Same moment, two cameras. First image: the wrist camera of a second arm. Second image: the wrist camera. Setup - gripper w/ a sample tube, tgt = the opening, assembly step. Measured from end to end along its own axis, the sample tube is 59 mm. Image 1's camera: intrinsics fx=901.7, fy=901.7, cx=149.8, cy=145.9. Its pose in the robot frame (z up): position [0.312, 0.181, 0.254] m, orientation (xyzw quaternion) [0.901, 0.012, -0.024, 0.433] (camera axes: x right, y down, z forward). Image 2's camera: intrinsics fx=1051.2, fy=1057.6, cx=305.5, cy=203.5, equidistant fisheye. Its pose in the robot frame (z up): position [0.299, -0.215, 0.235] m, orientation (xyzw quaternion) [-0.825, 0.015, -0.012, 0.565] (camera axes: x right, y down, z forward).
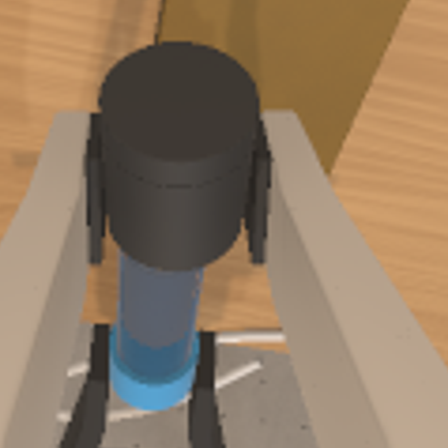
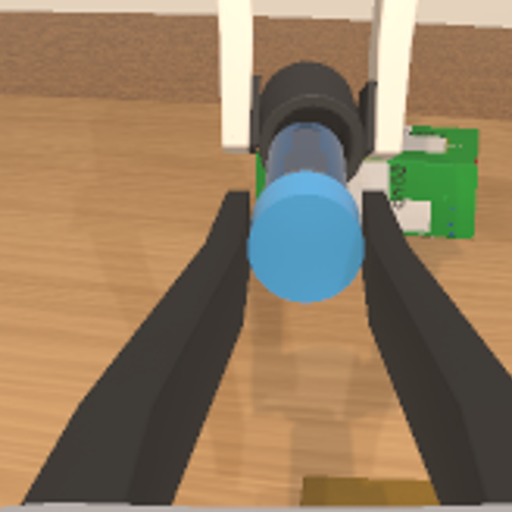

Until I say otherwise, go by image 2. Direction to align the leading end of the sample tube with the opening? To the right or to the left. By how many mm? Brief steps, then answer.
Leading end at (306, 157), opening at (312, 147)
Gap along the axis ≈ 8.3 mm
Pushed straight in, it lands at (304, 146)
Its miss has a component of 7.6 px to the left
Scale that way ≈ 4.01 px/mm
Offset = 7.6 / 4.01 = 1.9 mm
Answer: Right, 1.9 mm
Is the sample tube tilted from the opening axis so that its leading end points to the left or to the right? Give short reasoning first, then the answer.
Leading end at (306, 157)
50 mm back along its center line: (306, 231)
If it were straight, that would be at (316, 241)
The difference has a component of 8.6 px to the left
At about 5.06 px/mm, that's 8.6 / 5.06 = 1.7 mm
Its rear end leans asin(1.7 / 50) = 2° that way, so its leading end points to the right
Answer: Right
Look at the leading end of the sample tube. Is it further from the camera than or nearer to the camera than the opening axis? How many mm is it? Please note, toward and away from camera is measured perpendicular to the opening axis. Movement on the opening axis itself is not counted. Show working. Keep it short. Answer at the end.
Image 2: leading end at (306, 157), opening at (312, 147)
Image 1: leading end at (164, 235), opening at (174, 213)
Let g be the gap along the axis, d the offset away from image 2's camera, and s the offset to the right in image 2
s ≈ -1.9 mm
In image 2 it looks 2.4 mm out along the axis: 0.32 g + 0.95 d + 0.01 s = 2.4
In image 1 it looks 4.7 mm out along the axis: 0.56 g - 0.82 d + 0.11 s = 4.7
Solving: g = 8.4 mm, d = -0.3 mm
Answer: Nearer, 0.3 mm
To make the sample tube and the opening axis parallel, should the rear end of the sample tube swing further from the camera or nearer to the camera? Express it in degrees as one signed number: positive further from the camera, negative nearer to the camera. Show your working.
If it were straight, the sample tube would be seen about 19° from end-on
It's seen about 17° from end-on
Its rear end leans 19 - 17 = 2° nearer to the camera, so its leading end points further from the camera
Answer: 2
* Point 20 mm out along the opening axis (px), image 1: (172, 265)
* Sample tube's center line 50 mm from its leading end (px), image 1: (153, 352)
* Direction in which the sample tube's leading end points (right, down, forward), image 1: [0.04, -0.65, -0.76]
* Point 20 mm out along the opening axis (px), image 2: (316, 174)
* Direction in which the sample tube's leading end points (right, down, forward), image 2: [0.00, -0.33, 0.94]
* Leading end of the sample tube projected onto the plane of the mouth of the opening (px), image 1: (164, 213)
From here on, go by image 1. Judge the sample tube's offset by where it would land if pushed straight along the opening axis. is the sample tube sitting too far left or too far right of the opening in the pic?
too far left
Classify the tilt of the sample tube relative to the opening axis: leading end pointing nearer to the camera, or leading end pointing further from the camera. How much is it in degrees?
Further, 2°
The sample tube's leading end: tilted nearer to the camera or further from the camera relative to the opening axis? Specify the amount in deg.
Further, 2°
